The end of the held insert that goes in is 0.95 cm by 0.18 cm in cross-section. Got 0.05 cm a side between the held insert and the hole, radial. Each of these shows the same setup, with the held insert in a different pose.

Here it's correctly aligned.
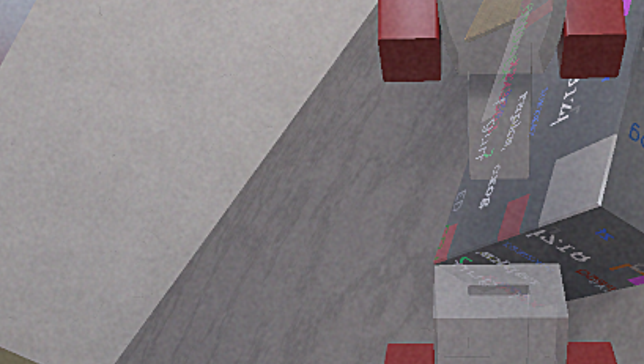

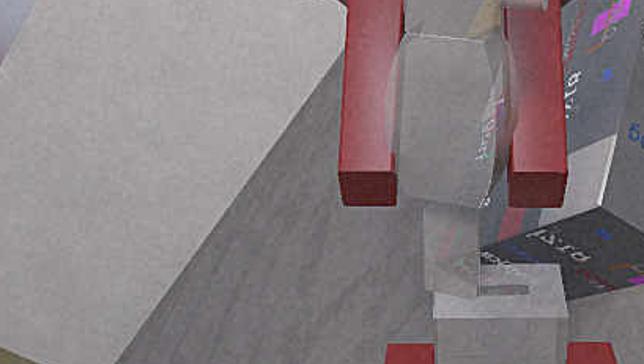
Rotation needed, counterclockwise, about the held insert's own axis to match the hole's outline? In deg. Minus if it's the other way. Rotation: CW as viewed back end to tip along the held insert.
19.8
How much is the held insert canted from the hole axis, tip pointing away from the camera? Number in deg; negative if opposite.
-3.5
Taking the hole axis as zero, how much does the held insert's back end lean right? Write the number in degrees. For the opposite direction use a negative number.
1.4
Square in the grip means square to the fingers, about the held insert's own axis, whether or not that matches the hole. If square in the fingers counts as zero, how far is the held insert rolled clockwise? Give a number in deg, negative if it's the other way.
19.8

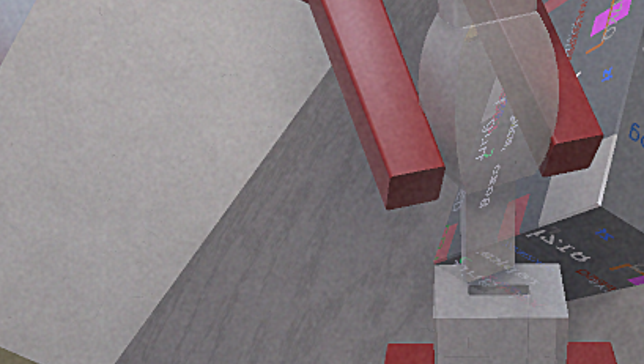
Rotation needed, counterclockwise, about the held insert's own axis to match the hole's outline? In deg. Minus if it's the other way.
-28.3
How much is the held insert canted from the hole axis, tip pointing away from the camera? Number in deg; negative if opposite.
0.0
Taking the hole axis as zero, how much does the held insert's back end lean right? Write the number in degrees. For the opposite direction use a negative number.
0.0
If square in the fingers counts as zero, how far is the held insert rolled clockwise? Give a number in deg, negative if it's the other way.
-8.5

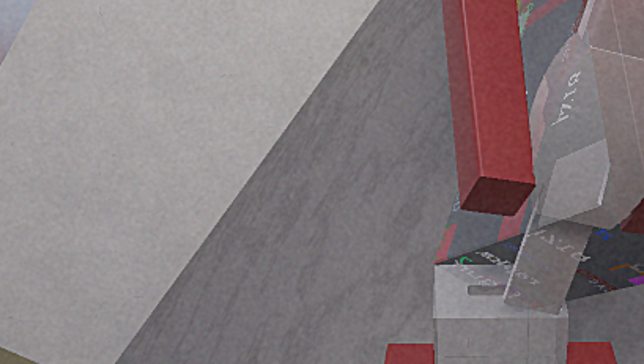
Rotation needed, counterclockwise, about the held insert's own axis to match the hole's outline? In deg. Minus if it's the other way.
-1.0
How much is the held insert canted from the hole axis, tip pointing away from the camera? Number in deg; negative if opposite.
-2.6
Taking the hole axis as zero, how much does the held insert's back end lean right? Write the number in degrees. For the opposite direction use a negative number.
15.6
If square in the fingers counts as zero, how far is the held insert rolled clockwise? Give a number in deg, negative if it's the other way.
8.6

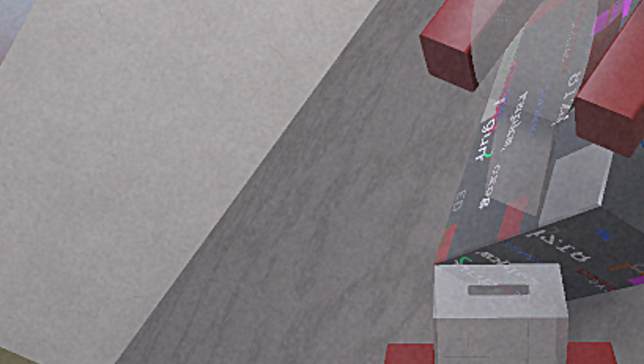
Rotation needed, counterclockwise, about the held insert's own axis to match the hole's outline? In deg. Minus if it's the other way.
28.7
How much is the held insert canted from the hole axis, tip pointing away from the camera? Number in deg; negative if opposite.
3.8
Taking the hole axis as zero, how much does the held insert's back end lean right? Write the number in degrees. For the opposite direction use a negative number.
8.0
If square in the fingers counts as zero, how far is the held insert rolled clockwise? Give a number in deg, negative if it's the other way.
-4.3

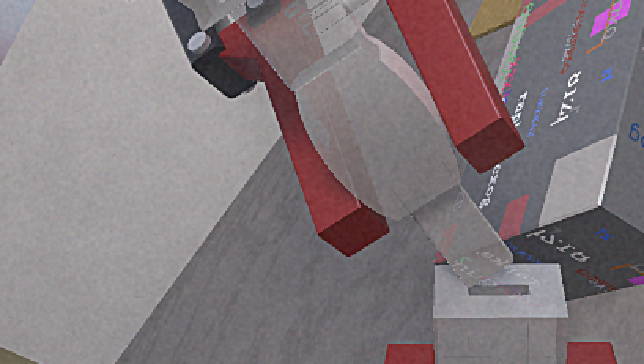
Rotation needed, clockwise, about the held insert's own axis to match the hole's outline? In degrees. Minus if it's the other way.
7.0
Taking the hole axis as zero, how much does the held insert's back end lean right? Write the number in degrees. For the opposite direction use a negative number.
-31.7
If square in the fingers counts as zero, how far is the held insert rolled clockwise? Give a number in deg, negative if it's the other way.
0.0

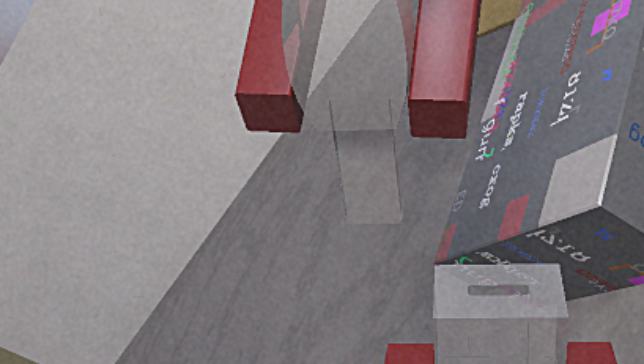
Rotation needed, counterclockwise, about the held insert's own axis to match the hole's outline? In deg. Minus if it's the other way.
3.1
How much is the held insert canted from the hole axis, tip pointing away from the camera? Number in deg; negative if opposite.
0.7
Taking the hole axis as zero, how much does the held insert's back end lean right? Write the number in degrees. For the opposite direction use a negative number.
-2.4
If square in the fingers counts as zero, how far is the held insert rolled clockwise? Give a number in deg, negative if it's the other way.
-0.1

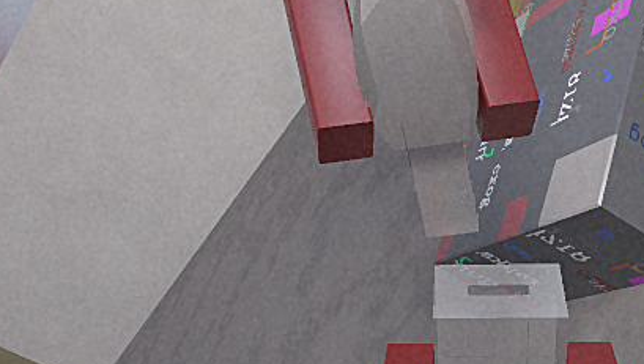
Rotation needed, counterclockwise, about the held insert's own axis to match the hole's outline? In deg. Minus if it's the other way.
0.5
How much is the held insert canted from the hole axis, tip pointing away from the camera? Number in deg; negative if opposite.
0.4
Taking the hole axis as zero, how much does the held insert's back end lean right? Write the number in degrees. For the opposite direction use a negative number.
-8.2
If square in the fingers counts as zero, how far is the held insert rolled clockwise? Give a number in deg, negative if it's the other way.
14.7
